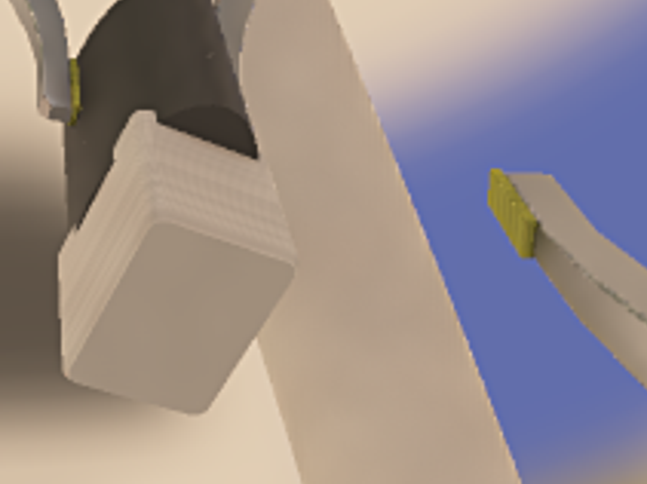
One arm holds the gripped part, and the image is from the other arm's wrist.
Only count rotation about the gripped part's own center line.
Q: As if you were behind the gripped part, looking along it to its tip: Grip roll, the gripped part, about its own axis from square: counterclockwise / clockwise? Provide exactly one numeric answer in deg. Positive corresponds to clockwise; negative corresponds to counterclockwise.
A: -10.3
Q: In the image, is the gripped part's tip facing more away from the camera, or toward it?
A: Toward
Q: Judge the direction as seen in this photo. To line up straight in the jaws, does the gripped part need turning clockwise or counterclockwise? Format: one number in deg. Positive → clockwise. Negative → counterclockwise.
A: -10.3
